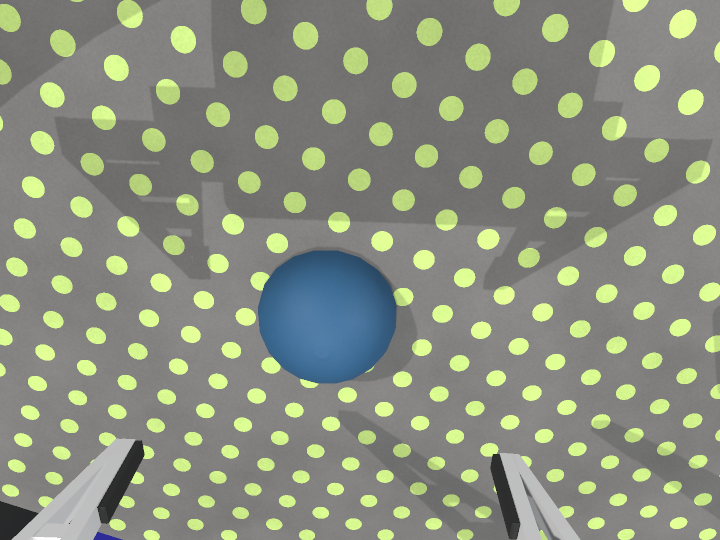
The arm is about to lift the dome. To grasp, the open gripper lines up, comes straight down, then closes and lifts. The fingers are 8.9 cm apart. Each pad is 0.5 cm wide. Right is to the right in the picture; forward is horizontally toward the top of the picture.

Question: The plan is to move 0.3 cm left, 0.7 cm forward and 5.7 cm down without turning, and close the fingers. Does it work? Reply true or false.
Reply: true
